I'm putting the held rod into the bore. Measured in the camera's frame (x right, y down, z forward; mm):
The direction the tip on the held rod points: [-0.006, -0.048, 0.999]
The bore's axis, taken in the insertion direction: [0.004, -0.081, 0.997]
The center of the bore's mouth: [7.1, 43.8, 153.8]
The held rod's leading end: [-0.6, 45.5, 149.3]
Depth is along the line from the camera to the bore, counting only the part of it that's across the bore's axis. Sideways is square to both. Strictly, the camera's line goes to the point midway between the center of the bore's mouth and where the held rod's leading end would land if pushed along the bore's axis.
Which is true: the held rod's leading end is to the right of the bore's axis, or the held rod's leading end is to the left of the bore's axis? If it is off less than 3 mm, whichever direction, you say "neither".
left

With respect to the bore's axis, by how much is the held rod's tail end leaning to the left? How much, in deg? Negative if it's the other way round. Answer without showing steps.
-1

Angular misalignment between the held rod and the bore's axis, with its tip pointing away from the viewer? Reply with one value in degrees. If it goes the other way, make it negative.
2

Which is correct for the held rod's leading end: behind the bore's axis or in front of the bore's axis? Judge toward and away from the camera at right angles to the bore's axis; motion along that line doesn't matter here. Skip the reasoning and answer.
behind
